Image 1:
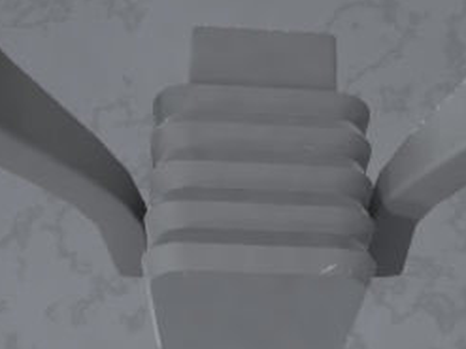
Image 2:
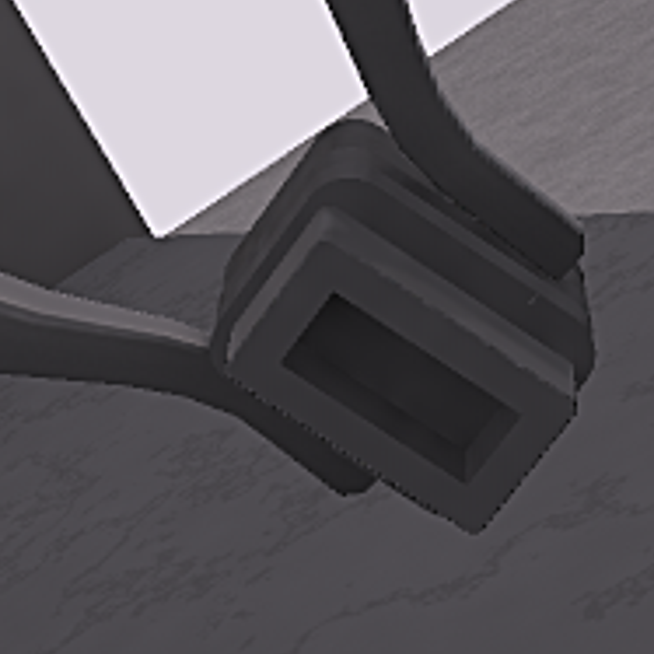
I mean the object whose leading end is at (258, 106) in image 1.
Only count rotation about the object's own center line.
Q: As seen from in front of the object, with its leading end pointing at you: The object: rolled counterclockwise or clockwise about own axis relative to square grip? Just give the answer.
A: Counterclockwise
